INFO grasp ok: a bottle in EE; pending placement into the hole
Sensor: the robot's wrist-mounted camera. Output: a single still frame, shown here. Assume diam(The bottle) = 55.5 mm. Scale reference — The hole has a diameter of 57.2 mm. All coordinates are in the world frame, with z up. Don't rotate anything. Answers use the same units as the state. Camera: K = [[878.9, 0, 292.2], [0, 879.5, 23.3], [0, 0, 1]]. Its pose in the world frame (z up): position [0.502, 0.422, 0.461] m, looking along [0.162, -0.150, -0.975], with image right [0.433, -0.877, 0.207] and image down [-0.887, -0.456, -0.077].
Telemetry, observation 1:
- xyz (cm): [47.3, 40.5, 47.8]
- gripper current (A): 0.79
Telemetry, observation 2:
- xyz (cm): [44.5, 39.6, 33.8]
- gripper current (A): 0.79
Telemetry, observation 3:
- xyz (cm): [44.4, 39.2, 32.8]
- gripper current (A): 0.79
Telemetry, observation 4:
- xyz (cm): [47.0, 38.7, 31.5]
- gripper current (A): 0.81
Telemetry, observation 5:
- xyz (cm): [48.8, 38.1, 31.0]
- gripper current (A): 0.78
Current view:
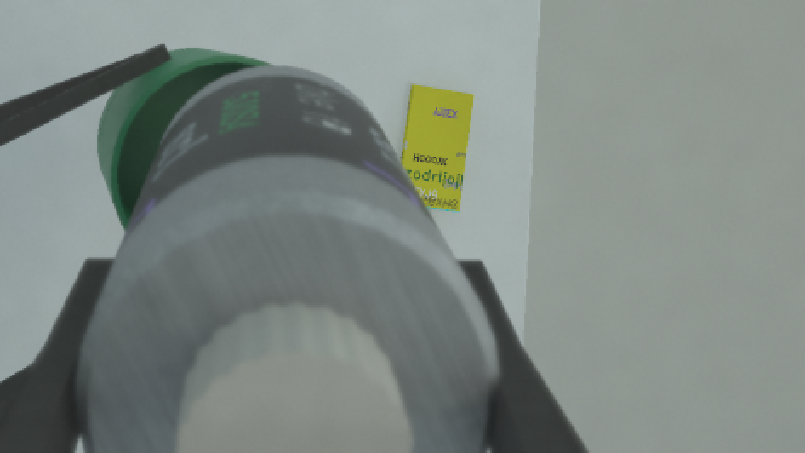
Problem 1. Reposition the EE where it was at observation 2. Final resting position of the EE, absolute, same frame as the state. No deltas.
[44.5, 39.6, 33.8]
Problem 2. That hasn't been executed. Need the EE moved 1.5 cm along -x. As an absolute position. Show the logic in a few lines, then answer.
Now at [48.8, 38.1, 31.0]
Move by [-1.5, 0.0, 0.0]
x: 48.8 - 1.5 = 47.3
y: 38.1 + 0.0 = 38.1
z: 31.0 + 0.0 = 31.0
Final answer: [47.3, 38.1, 31.0]
